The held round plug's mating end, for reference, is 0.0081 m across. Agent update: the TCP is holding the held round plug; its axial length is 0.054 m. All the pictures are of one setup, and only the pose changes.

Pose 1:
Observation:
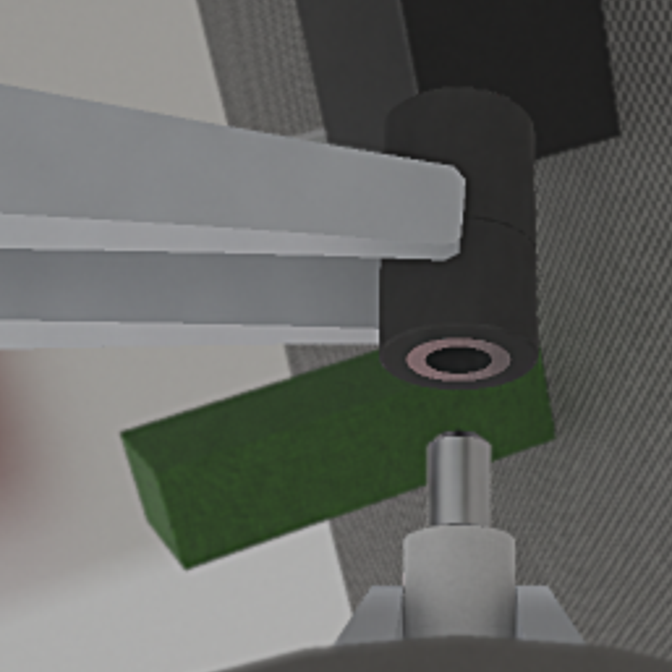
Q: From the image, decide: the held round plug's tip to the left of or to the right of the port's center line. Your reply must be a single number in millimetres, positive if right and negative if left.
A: 0.0
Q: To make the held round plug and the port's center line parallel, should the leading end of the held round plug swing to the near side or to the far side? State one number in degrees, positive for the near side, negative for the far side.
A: 0
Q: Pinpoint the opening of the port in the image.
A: [458, 360]

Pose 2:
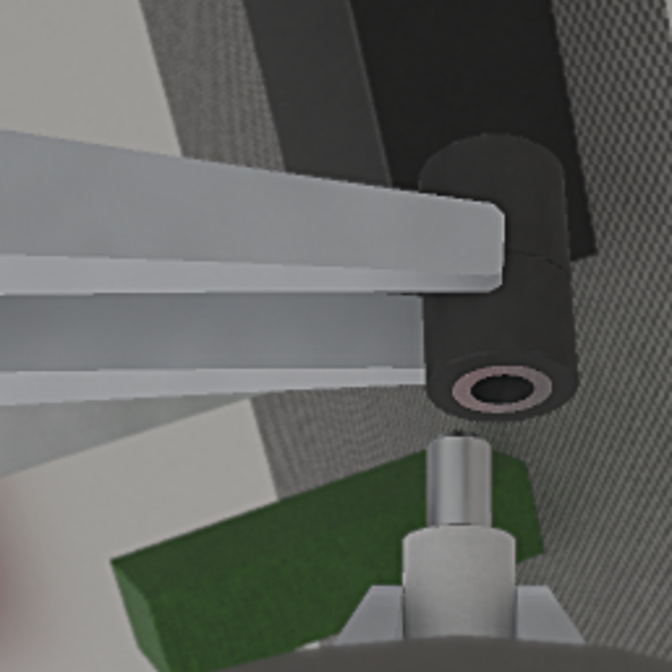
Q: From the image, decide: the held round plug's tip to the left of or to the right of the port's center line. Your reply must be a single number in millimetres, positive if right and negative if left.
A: -6.1
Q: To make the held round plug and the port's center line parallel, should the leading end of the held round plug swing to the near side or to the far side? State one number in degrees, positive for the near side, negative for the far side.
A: -5
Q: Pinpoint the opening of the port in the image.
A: [502, 389]

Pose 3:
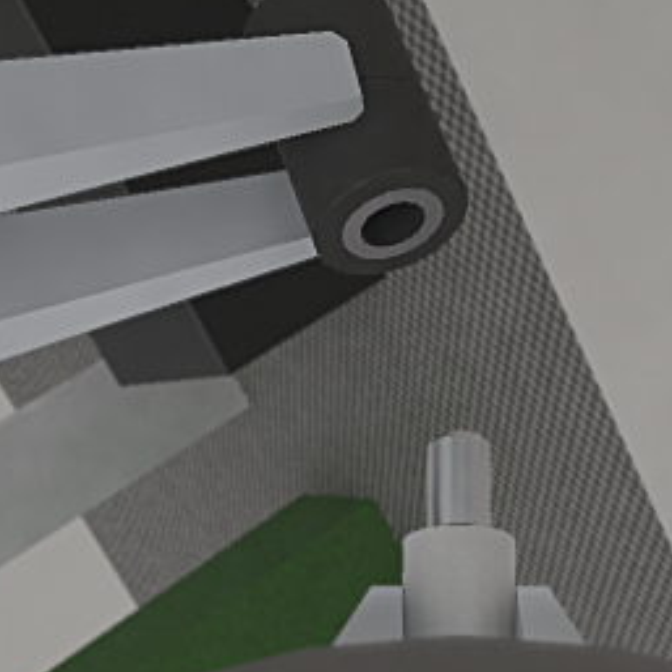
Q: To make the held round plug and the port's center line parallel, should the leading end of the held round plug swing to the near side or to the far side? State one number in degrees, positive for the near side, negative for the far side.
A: -4
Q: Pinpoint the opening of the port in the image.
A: [393, 224]

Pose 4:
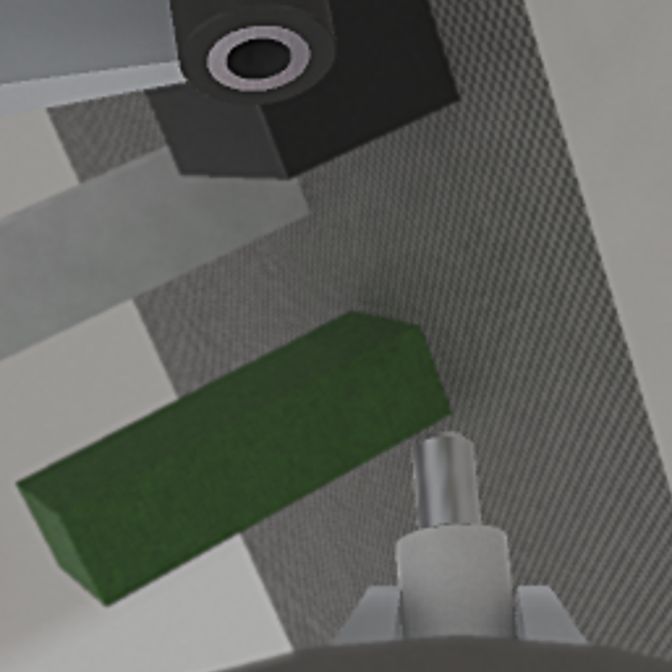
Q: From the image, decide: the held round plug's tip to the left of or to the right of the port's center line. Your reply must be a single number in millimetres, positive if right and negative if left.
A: +14.3
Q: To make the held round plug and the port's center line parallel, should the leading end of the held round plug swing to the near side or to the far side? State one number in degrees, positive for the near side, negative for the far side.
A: +1
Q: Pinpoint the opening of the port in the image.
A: [259, 59]

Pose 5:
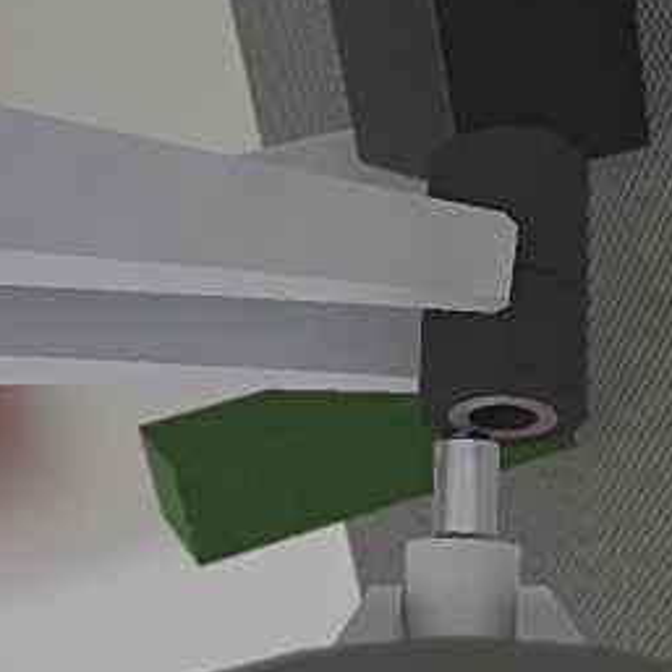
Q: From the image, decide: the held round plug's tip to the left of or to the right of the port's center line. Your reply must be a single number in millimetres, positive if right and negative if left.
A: -4.3
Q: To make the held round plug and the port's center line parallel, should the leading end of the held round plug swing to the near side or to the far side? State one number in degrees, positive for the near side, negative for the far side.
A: -11
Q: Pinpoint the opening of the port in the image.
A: [502, 417]

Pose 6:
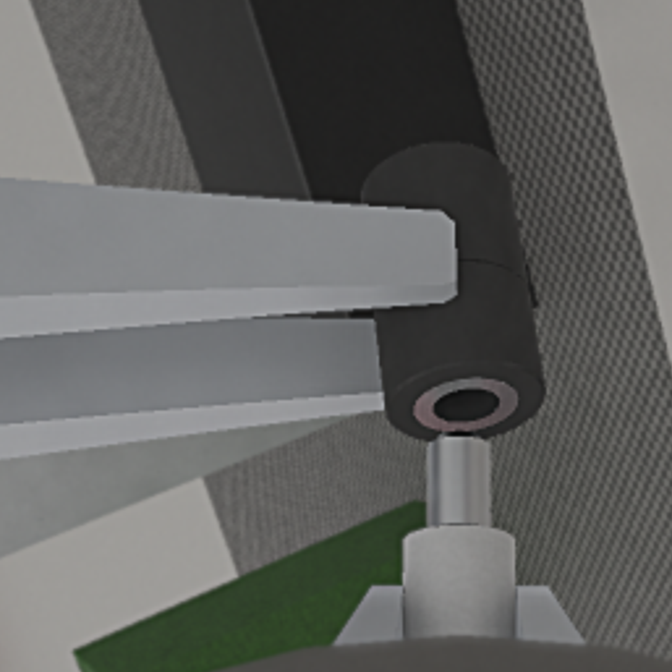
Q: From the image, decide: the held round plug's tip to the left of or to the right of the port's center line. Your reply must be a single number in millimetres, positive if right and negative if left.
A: -1.5
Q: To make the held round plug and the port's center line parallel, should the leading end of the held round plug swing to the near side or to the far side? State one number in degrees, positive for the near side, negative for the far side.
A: -7
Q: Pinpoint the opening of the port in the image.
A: [466, 405]

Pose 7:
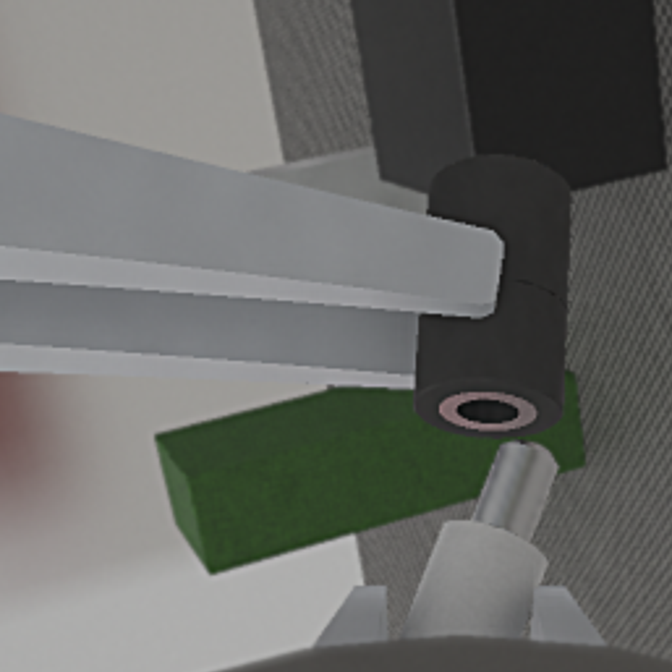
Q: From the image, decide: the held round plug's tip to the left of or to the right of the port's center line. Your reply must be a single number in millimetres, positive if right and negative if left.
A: +6.1
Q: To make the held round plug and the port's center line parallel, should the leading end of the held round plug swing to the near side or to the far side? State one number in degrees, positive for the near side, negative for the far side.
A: +2
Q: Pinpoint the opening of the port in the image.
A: [487, 411]

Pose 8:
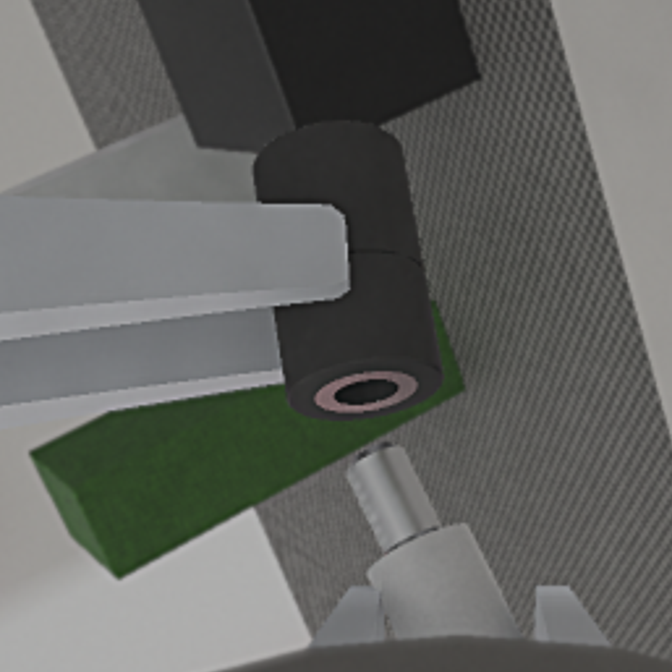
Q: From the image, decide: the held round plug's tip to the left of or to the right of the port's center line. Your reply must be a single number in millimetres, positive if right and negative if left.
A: -0.7
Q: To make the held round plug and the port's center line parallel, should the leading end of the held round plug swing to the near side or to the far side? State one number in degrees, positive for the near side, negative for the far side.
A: -3
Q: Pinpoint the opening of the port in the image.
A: [366, 392]
